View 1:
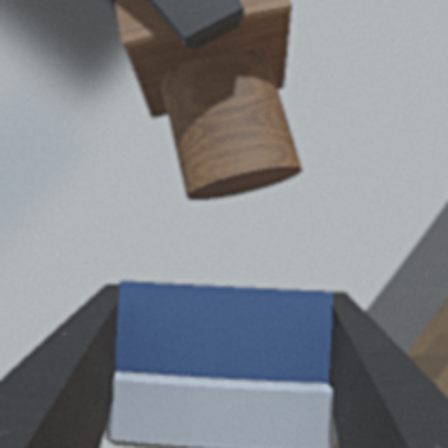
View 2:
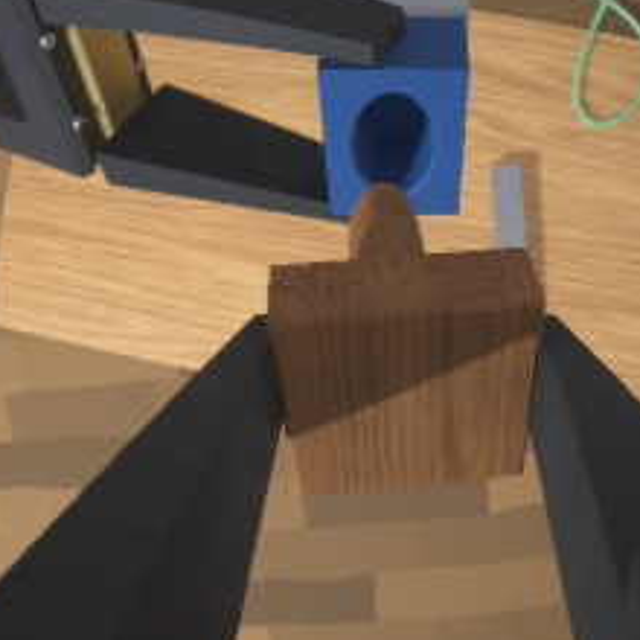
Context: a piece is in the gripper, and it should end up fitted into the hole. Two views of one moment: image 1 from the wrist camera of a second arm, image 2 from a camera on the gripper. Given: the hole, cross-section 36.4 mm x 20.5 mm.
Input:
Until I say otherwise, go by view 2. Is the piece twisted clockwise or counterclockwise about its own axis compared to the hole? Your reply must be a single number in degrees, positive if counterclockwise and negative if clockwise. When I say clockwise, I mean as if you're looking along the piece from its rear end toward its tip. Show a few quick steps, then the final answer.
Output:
Across its tip, its midline runs from [347, 245] to [420, 240]
Matched to the hole, that would run from [347, 245] to [420, 240]
So it's rolled about 0°
Answer: 0
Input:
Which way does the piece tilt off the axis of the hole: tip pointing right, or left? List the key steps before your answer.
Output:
Tip at [384, 243]
50 mm back along its center line: [407, 391]
If it were straight, that would be at [379, 435]
The difference has a component of 25.9 px right
At about 5.15 px/mm, that's 25.9 / 5.15 = 5.0 mm
Its rear end leans asin(5.0 / 50) = 6° that way, so its tip points left
Answer: Left
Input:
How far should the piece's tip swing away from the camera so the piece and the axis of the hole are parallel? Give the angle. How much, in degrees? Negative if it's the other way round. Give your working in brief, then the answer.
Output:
If it were straight, the piece would be seen about 51° from end-on
It's seen about 34° from end-on
Its rear end leans 51 - 34 = 17° towards the camera, so its tip points away from the camera
Answer: -17
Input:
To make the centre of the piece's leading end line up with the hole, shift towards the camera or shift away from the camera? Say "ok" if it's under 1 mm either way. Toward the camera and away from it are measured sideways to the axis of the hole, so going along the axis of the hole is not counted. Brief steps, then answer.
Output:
View 2: tip at [384, 243], hole at [394, 148]
View 1: tip at [245, 183], hole at [228, 289]
Let g be the gap along the axis, d the offset away from view 2's camera, and s the offset to the right in view 2
s ≈ -2.0 mm
In view 2 it looks 22.5 mm out along the axis: 0.69 g + 0.72 d + 0.01 s = 22.5
In view 1 it looks 29.4 mm out along the axis: 1.0 g - 0.04 s = 29.4
Solving: g = 29.3 mm, d = 3.2 mm
Answer: Towards
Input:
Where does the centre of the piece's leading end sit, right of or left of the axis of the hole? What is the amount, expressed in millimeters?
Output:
Left, 2.0 mm
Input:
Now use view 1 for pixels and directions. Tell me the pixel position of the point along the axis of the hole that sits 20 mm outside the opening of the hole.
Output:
[231, 217]
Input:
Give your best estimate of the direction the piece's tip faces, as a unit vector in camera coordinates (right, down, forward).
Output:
[0.24, 0.95, -0.21]
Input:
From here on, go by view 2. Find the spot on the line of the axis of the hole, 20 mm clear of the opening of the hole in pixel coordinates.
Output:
[393, 205]
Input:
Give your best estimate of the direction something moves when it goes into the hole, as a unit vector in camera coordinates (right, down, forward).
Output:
[0.00, -0.79, 0.62]
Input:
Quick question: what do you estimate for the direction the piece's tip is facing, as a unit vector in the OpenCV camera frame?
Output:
[-0.11, -0.57, 0.81]
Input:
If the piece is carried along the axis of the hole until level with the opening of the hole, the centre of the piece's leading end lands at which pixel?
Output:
[386, 157]
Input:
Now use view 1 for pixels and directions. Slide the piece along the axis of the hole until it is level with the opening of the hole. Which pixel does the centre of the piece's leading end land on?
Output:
[239, 289]
